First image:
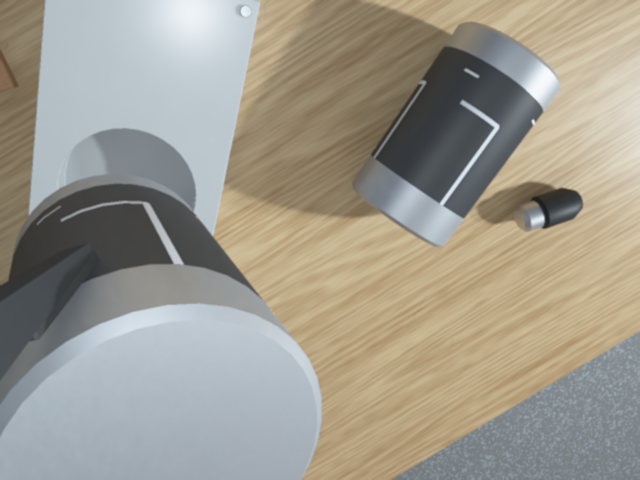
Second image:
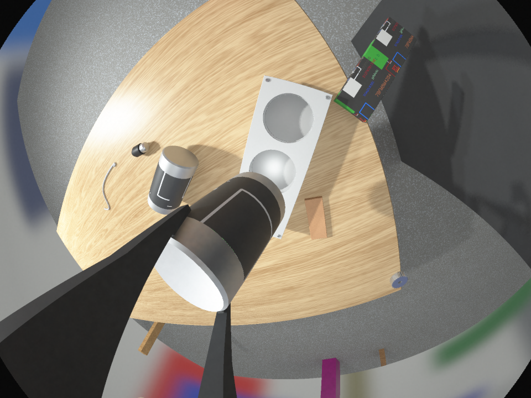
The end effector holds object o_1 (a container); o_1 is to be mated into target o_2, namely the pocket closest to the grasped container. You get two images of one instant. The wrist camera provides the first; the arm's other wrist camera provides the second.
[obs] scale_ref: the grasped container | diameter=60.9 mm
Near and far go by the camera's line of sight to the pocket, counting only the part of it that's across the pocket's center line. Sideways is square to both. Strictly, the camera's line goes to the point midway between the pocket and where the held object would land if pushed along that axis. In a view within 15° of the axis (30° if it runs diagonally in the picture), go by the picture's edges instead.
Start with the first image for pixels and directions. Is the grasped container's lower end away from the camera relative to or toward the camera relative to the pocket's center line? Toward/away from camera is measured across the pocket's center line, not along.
toward
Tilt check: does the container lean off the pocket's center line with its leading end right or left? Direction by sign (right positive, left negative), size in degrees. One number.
-11
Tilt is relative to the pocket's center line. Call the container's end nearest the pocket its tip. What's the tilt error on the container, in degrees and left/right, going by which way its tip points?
11° left
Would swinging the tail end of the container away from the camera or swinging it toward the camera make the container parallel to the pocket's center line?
away
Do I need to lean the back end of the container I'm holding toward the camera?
No.
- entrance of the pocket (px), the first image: (128, 194)
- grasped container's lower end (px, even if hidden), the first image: (116, 260)
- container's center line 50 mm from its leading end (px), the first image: (135, 330)
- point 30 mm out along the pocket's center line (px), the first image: (121, 215)
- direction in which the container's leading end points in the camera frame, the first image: [-0.42, -0.33, 0.85]
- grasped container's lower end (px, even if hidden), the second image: (254, 202)
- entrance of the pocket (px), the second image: (272, 173)
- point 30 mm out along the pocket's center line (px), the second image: (268, 180)
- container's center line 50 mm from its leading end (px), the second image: (226, 232)
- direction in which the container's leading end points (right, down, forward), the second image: [0.37, -0.44, 0.82]
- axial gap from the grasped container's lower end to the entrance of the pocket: 83.7 mm
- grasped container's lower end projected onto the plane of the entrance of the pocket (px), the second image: (268, 174)
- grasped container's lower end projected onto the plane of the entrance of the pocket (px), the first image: (138, 187)
